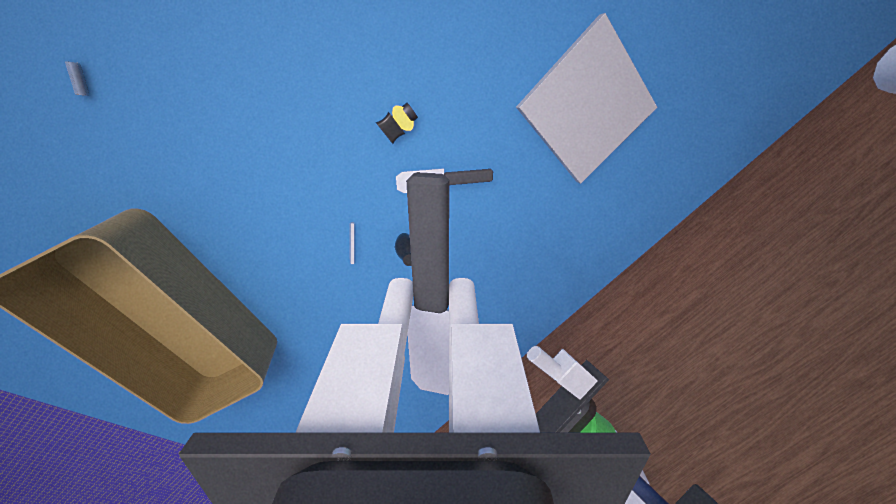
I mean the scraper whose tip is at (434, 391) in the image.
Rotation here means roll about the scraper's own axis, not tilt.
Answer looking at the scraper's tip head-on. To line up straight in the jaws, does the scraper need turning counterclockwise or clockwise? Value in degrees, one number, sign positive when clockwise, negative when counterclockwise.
13.1
